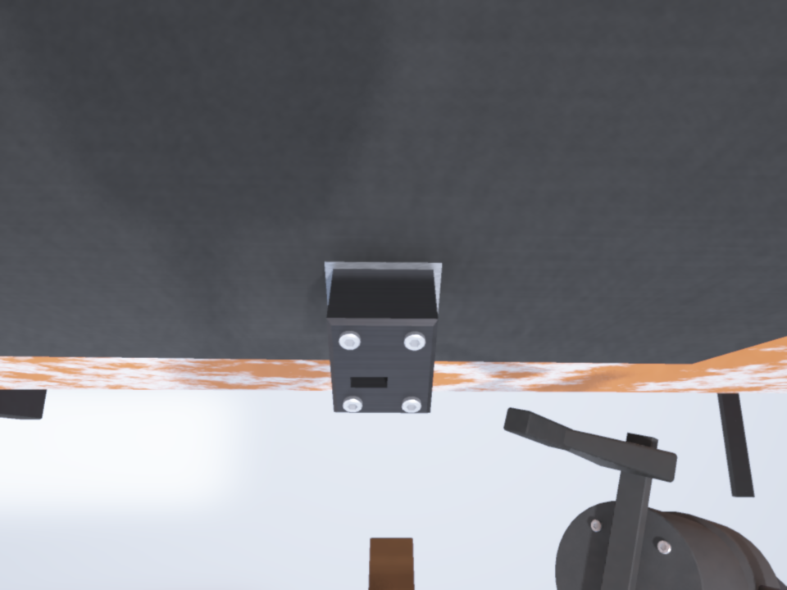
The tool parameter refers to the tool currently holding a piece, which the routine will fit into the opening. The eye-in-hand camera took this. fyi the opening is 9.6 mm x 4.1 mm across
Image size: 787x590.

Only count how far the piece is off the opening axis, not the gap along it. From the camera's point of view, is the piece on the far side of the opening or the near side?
The near side

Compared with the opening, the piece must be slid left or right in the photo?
Left

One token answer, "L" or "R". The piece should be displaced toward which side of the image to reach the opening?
L
